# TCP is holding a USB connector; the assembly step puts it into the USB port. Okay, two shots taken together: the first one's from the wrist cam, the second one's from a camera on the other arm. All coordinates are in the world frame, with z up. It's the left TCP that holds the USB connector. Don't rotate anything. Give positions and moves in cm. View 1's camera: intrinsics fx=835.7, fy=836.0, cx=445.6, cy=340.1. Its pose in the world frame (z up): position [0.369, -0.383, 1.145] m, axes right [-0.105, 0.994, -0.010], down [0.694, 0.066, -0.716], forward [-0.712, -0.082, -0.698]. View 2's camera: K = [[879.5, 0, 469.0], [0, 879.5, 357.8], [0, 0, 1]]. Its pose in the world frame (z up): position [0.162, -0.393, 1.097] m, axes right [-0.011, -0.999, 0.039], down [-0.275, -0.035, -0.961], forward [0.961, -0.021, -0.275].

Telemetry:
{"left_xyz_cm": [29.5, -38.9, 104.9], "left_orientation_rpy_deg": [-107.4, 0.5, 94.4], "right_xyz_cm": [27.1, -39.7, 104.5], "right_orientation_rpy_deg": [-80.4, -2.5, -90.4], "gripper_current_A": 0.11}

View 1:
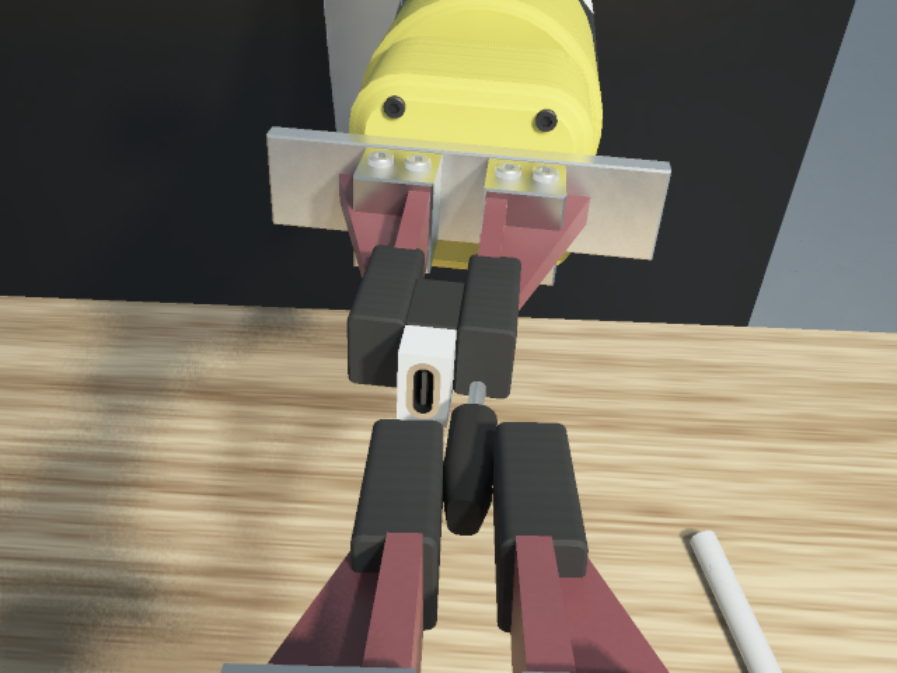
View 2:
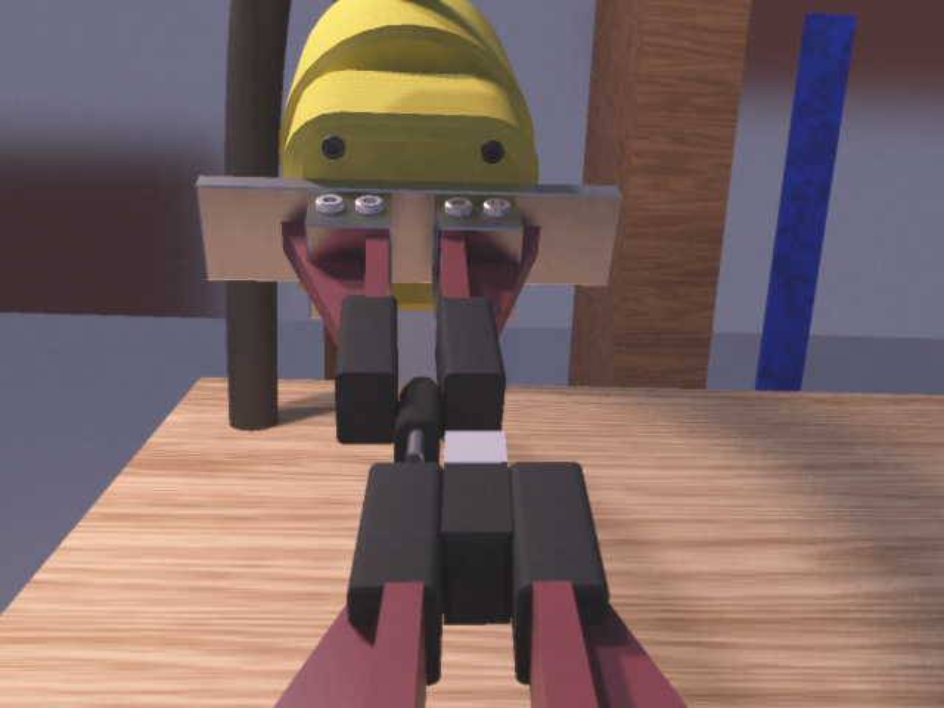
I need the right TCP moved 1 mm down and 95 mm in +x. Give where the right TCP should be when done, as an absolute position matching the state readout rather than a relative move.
[36.6, -39.7, 104.4]
